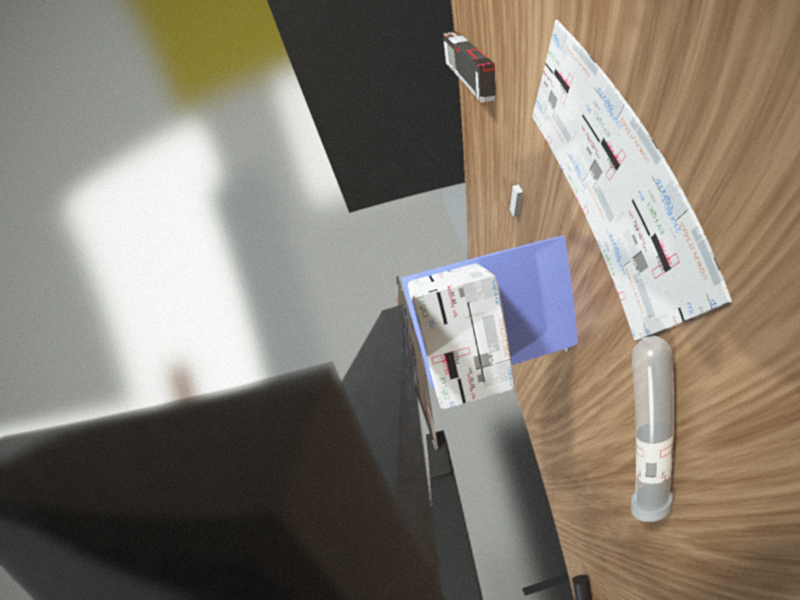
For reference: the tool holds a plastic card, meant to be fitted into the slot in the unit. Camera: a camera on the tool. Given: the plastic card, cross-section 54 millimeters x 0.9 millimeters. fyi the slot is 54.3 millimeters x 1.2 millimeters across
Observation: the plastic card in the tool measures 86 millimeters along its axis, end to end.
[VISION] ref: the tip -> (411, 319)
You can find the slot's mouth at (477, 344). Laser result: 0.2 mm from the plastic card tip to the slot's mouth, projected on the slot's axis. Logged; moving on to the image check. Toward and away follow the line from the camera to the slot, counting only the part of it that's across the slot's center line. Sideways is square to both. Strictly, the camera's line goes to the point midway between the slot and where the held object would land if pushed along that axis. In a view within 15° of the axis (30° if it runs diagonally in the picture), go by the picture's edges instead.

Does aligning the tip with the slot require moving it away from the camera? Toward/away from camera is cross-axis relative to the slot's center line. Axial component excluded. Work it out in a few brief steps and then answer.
Tip at (411, 319), slot at (477, 344)
Gap along the axis ≈ 0.2 mm
Pushed straight in, it lands at (411, 319)
Its miss has a component of 50.1 px towards the camera
Scale that way ≈ 1.56 px/mm
Offset = 50.1 / 1.56 = 32.1 mm
Answer: Yes

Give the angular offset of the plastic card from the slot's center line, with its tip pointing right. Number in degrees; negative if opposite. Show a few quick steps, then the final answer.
Tip at (411, 319)
50 mm back along its center line: (414, 355)
If it were straight, that would be at (418, 354)
The difference has a component of 4.0 px left
At about 2.21 px/mm, that's 4.0 / 2.21 = 1.8 mm
Its tail end leans asin(1.8 / 50) = 2° that way, so its tip points right
Answer: 2

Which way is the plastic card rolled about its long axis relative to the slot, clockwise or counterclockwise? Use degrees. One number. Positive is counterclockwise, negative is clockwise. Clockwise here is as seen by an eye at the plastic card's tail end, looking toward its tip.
2
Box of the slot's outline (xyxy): [467, 304, 485, 380]
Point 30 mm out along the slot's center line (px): (490, 365)
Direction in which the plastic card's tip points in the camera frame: [0.00, -0.27, 0.96]
